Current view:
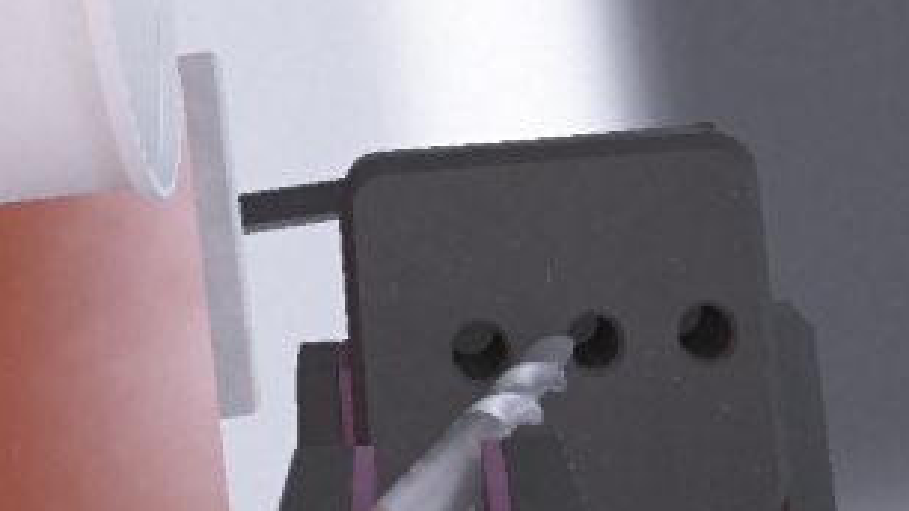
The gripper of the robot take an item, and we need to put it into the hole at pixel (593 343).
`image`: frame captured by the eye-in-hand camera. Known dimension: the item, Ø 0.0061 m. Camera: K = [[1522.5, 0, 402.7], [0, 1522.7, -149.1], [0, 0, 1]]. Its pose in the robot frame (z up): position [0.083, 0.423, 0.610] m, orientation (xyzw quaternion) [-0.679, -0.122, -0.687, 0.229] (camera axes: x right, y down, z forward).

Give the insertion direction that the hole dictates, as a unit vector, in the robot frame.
[0.93, 0.36, 0.01]
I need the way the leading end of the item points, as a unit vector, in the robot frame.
[0.90, 0.32, 0.30]
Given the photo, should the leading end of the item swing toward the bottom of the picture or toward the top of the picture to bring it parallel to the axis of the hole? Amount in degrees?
1 degree down
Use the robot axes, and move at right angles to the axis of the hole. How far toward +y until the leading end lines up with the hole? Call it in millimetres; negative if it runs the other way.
1
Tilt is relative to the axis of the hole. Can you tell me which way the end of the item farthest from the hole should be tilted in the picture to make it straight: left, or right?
Right
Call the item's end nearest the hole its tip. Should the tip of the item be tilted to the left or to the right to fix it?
The tip should be tilted to the left.
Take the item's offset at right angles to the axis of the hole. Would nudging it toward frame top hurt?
No
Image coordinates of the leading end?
(556, 357)
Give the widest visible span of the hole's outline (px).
56
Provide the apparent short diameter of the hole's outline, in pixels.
53
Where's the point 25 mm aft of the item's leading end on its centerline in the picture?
(513, 406)
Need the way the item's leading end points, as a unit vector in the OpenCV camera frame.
[0.27, 0.12, 0.96]
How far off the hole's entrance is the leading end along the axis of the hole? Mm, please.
Can't tell exactly when looking along the axis: about 0 to 8 mm. A look from the side would help.
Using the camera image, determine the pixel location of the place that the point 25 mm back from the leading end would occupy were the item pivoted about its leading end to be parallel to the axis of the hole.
(585, 404)
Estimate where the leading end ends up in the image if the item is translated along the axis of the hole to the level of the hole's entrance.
(555, 356)
